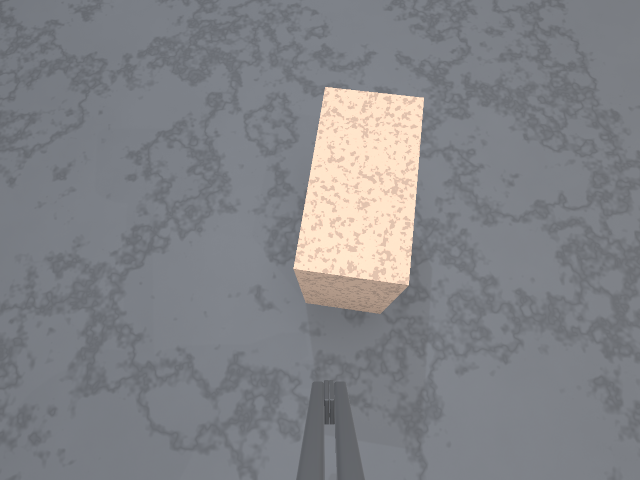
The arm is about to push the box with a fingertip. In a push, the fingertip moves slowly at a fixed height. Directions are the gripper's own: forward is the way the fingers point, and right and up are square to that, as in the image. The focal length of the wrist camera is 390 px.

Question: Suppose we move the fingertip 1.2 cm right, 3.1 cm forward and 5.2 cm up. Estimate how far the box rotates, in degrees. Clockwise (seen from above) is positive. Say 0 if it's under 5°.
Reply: 0

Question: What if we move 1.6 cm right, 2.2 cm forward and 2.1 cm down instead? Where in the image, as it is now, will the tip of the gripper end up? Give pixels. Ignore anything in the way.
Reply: [358, 400]

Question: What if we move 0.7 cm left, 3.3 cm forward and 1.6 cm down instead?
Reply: [317, 381]

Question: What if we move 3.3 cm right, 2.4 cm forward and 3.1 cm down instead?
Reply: [389, 412]
